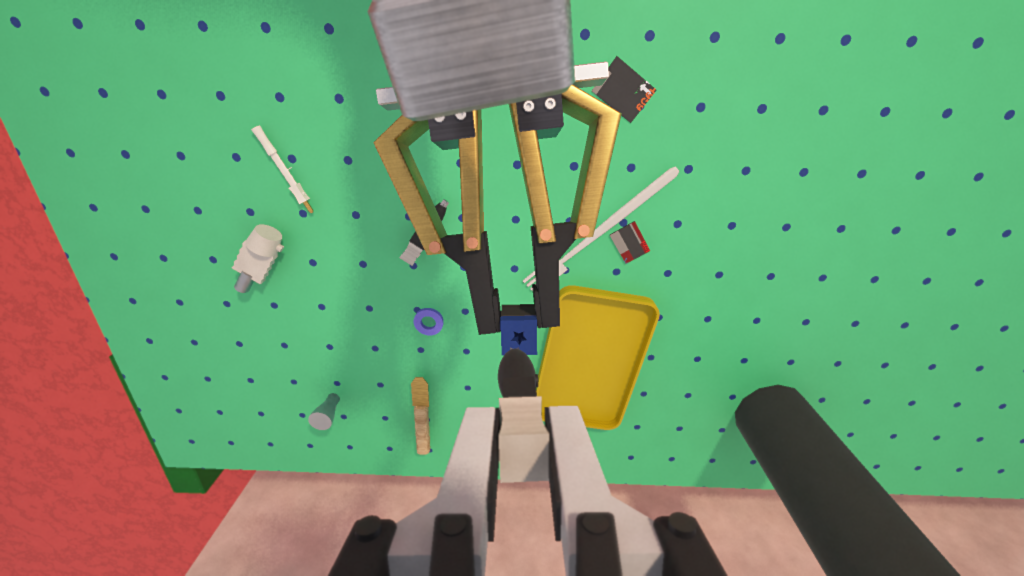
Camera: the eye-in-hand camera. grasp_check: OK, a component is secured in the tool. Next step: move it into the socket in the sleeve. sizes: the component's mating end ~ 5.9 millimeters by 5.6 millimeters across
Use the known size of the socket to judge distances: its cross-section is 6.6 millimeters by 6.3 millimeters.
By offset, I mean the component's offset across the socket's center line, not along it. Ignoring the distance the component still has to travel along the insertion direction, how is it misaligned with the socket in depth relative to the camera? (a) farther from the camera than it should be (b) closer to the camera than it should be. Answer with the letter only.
a
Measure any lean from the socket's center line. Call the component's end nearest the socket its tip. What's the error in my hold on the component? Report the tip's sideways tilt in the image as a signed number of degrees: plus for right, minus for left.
-2°
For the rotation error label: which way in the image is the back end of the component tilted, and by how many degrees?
Right, 2°
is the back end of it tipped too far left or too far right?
right
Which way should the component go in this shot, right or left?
It should go right.
